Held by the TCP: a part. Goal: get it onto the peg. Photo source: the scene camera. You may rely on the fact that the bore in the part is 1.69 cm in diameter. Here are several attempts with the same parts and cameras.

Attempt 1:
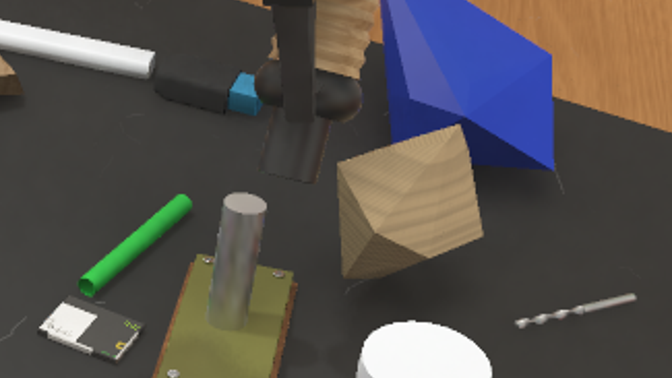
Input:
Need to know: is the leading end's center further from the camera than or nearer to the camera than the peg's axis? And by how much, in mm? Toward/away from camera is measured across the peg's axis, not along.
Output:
Nearer, 1.6 mm

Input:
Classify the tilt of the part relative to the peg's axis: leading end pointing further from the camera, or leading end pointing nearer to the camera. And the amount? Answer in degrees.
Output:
Nearer, 25.2°

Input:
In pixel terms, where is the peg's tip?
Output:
[245, 203]

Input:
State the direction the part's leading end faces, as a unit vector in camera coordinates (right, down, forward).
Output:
[-0.23, 0.97, 0.11]

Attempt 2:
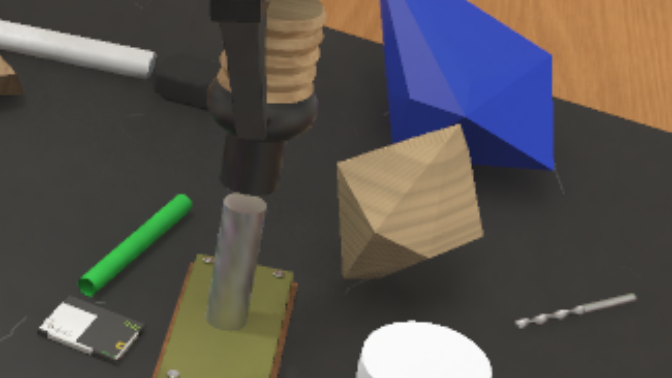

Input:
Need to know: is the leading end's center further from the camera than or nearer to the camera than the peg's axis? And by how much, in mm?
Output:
0.0 mm

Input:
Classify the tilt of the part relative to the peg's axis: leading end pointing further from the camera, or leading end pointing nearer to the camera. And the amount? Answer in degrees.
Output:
0.0°

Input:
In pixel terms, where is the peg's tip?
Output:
[245, 203]

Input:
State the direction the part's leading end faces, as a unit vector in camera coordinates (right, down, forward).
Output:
[-0.11, 0.85, 0.52]

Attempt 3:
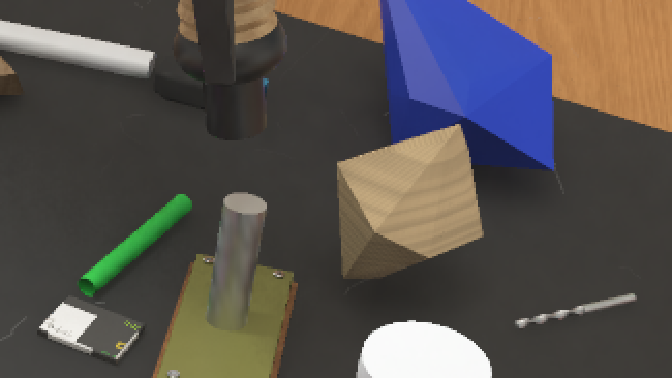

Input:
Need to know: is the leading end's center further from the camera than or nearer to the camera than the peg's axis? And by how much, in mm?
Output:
Further, 0.6 mm

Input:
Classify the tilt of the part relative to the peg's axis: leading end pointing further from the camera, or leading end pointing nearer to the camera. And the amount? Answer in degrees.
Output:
Further, 2.5°

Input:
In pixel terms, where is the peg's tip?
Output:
[245, 203]

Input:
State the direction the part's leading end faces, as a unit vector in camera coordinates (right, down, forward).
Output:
[0.10, 0.84, 0.53]

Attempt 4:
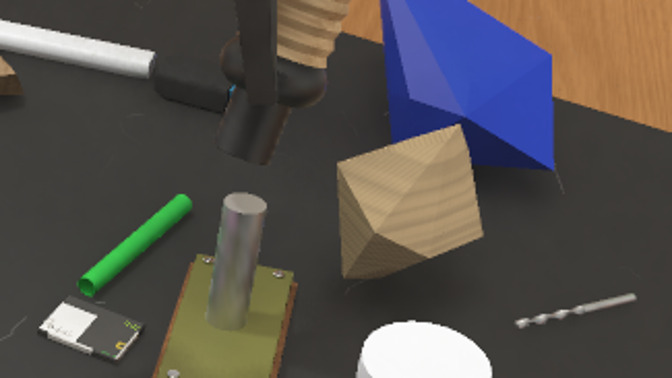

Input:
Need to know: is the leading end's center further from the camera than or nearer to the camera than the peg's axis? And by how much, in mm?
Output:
Further, 0.6 mm

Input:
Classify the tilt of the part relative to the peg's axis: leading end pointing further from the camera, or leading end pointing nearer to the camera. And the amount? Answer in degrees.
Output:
Nearer, 15.4°

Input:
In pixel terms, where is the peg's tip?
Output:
[245, 203]

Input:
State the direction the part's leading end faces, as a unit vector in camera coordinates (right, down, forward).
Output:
[-0.34, 0.90, 0.28]

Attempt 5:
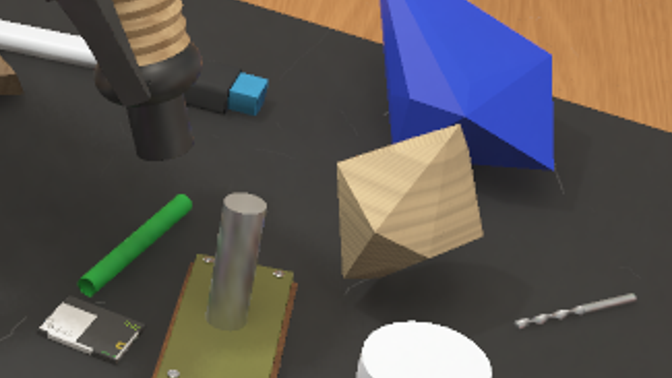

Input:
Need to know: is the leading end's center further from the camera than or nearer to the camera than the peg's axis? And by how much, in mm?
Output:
Further, 14.3 mm

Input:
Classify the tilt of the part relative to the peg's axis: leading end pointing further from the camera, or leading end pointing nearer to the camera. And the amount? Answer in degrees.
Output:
Nearer, 2.0°

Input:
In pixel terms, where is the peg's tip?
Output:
[245, 203]

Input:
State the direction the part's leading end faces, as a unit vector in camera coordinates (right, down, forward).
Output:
[0.21, 0.87, 0.45]

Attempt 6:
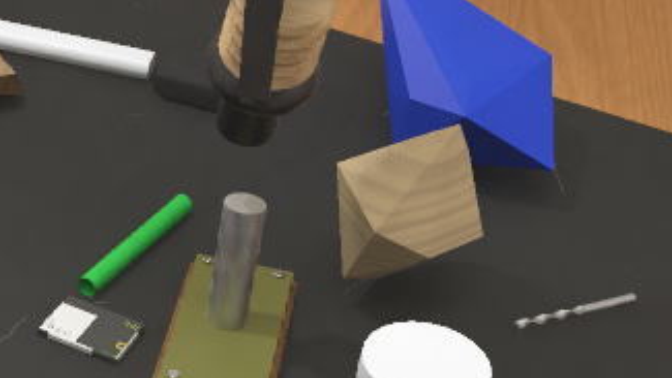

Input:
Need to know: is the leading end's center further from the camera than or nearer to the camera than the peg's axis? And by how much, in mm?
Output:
Further, 1.5 mm

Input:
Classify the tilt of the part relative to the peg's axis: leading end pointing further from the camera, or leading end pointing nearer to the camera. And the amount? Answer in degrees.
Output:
Further, 24.4°

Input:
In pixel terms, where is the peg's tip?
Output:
[245, 203]

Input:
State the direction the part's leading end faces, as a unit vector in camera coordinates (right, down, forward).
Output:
[-0.14, 0.55, 0.83]

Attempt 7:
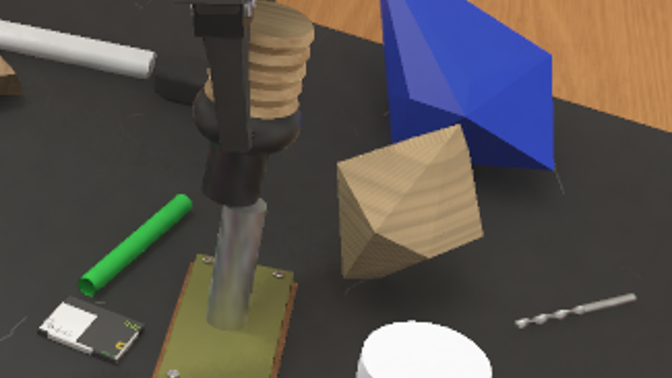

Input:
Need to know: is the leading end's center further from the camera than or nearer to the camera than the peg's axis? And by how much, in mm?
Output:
Further, 5.0 mm

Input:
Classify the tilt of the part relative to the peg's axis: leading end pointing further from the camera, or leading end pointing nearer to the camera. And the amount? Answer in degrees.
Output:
Further, 0.2°

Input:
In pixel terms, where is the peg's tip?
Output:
[245, 203]

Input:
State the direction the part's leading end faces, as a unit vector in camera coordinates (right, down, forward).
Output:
[-0.16, 0.84, 0.52]

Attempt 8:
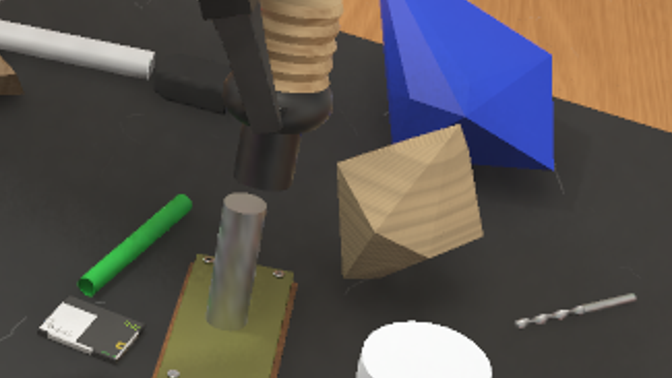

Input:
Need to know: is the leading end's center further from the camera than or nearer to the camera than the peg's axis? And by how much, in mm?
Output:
Nearer, 0.6 mm

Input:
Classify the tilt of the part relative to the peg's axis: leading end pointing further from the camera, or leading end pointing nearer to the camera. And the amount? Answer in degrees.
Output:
Nearer, 5.6°

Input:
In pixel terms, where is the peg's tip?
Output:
[245, 203]

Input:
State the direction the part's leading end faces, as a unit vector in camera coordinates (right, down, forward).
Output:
[-0.14, 0.89, 0.43]
